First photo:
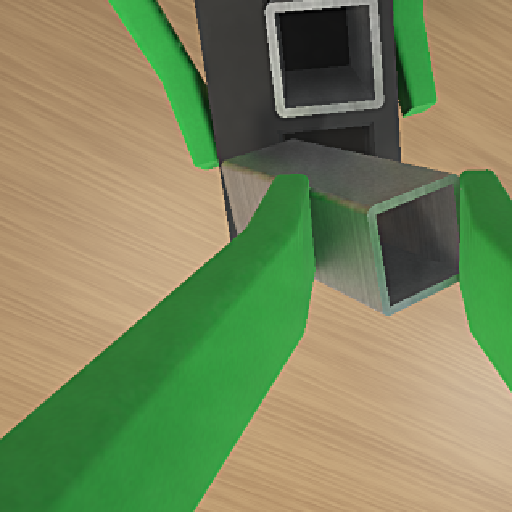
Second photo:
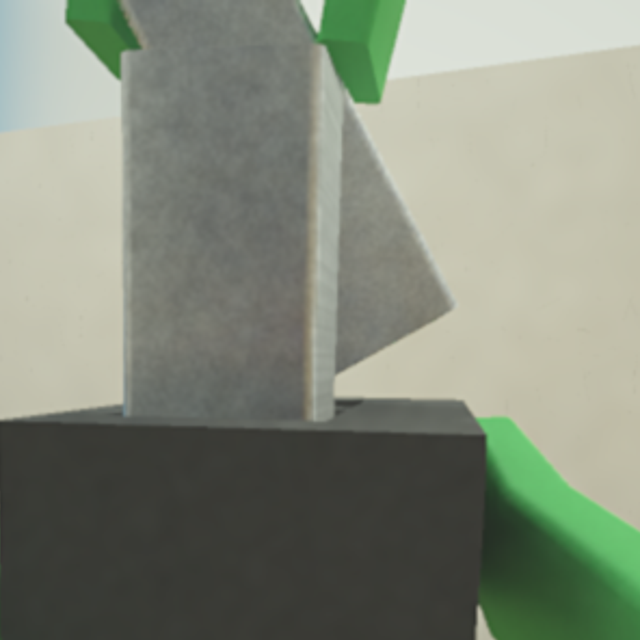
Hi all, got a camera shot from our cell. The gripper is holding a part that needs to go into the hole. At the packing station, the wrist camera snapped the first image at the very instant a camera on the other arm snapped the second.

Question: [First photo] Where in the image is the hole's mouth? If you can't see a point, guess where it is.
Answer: [330, 172]

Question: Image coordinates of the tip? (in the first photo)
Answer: [268, 191]

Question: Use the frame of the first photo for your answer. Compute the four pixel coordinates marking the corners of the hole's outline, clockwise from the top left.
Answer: [282, 134], [369, 126], [375, 209], [291, 217]

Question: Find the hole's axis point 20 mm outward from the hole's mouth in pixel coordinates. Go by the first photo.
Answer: [335, 196]

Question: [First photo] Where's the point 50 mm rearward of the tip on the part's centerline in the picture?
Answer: [404, 238]

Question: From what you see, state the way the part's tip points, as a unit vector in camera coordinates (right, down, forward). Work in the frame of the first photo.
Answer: [-0.57, -0.24, 0.79]

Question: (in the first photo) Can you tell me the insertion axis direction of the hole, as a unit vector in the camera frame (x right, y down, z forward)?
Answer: [-0.09, -0.37, 0.93]

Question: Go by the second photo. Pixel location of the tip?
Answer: [386, 346]

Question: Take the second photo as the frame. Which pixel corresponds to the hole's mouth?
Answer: [279, 401]

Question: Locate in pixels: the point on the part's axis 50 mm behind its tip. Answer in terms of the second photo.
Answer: [211, 14]

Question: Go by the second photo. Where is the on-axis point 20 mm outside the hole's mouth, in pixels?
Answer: [282, 255]

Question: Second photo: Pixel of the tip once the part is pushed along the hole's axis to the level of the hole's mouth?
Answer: [384, 404]

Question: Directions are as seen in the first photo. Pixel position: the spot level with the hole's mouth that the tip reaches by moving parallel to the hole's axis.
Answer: [269, 182]

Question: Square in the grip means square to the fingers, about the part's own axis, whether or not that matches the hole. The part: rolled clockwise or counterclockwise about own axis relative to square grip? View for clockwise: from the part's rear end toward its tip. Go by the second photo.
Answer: counterclockwise

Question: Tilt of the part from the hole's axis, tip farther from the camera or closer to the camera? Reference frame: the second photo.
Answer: closer

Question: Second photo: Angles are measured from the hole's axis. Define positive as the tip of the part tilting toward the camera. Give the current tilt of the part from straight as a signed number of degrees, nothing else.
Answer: 2

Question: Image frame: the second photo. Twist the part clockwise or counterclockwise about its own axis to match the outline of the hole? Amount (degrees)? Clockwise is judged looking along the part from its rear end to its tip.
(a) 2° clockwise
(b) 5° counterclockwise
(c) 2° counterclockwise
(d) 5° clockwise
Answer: d

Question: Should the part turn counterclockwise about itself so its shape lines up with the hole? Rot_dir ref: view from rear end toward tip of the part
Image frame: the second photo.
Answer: no

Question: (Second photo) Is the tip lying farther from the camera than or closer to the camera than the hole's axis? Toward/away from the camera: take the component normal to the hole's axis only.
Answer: closer

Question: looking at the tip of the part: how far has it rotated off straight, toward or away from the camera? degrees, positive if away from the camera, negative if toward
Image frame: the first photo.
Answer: +3°
